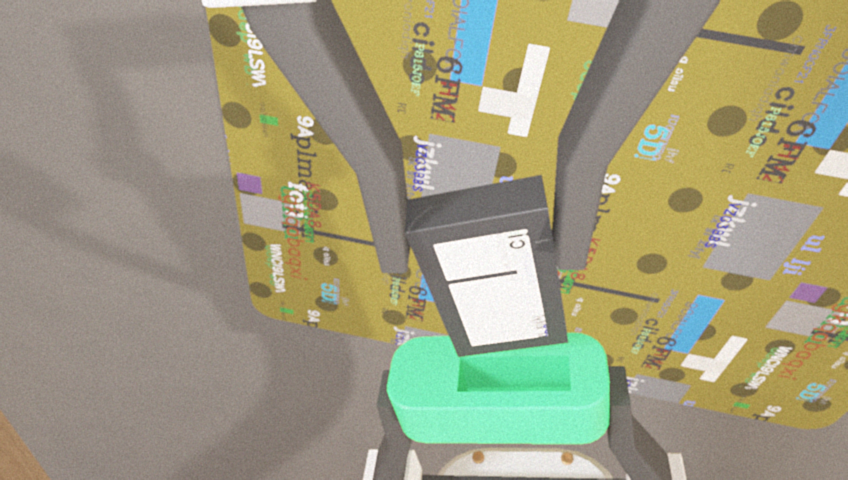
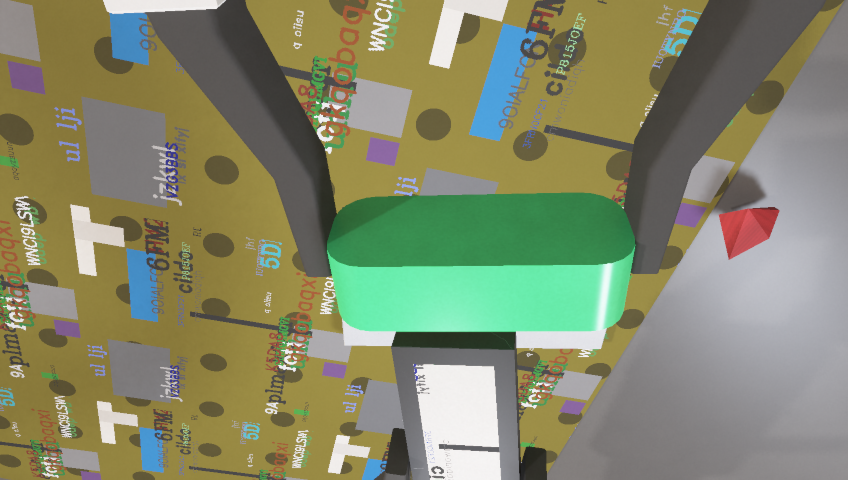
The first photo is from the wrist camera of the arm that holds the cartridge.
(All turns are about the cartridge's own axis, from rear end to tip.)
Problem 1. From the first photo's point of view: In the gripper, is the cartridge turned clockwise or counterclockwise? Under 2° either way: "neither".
counterclockwise

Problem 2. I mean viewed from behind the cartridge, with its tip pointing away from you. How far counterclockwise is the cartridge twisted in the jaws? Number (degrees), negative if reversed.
2.6

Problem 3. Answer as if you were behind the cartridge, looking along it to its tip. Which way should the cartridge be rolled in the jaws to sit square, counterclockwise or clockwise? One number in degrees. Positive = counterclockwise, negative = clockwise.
-2.6
